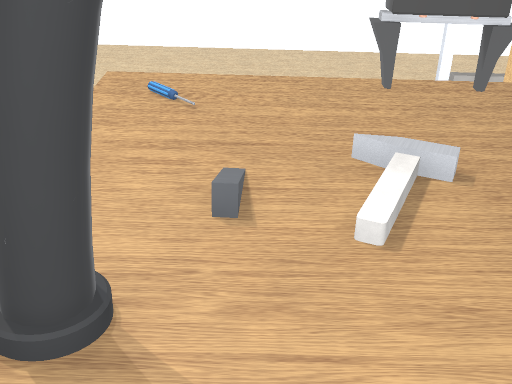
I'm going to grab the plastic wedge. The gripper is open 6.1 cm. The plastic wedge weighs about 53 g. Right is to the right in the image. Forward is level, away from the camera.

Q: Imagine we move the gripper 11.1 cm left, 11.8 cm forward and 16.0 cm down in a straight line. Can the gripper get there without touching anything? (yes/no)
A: no
